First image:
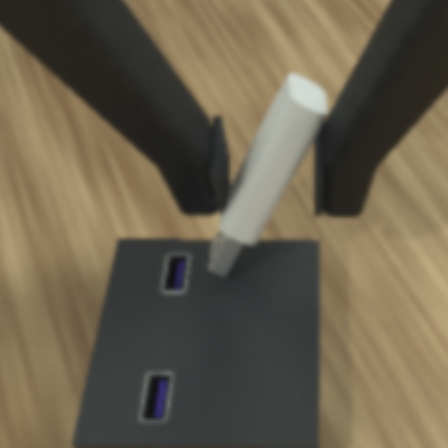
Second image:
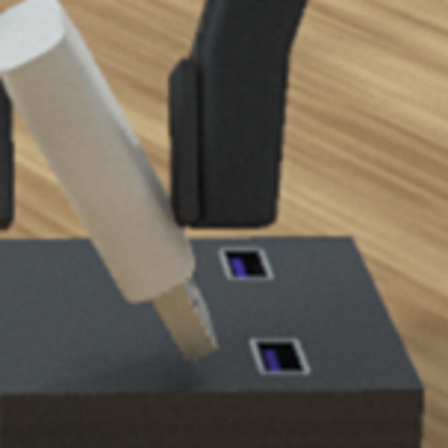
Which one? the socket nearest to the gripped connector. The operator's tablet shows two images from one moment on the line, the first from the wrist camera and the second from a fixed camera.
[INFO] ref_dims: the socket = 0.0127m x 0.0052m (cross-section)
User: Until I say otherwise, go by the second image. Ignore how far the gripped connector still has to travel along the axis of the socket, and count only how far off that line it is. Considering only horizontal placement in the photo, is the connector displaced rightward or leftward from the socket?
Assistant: It's displaced leftward.
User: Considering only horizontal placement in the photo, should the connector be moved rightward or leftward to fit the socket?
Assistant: It should be moved rightward.
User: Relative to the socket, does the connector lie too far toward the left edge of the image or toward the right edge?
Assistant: It lies too far toward the left edge.
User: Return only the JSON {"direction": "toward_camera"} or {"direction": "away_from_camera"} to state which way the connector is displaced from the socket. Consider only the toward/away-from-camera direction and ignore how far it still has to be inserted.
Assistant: {"direction": "toward_camera"}
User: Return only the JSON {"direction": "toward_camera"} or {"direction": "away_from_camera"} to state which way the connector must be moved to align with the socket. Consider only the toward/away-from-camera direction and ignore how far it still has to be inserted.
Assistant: {"direction": "away_from_camera"}
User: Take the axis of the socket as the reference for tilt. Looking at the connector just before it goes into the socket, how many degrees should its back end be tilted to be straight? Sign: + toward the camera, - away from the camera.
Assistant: -16°
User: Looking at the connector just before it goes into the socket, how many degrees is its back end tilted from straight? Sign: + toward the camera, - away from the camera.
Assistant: +16°
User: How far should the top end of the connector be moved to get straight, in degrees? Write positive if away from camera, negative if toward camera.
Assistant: +16°
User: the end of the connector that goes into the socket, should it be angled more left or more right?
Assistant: left
